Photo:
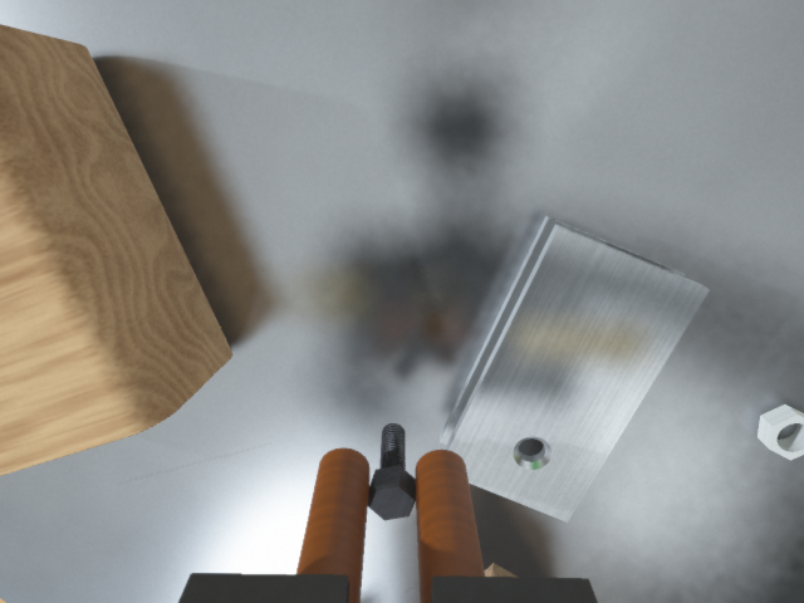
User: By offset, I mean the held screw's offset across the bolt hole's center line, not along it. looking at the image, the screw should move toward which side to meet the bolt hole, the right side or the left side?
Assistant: the right side

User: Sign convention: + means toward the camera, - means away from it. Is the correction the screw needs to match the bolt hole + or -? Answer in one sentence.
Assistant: The correction is -.

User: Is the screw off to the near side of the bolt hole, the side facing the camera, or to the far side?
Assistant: near

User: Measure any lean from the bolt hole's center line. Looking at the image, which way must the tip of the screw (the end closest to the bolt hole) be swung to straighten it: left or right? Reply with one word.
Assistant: right

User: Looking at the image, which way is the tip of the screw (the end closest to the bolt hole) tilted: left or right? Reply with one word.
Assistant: left

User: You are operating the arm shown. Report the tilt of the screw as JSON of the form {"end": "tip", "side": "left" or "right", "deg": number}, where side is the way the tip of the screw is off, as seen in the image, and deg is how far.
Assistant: {"end": "tip", "side": "left", "deg": 6}

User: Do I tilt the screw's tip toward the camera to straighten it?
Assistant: No.

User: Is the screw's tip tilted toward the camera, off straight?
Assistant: Yes.

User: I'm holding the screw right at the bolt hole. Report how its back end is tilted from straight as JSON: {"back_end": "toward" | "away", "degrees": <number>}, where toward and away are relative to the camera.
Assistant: {"back_end": "away", "degrees": 5}
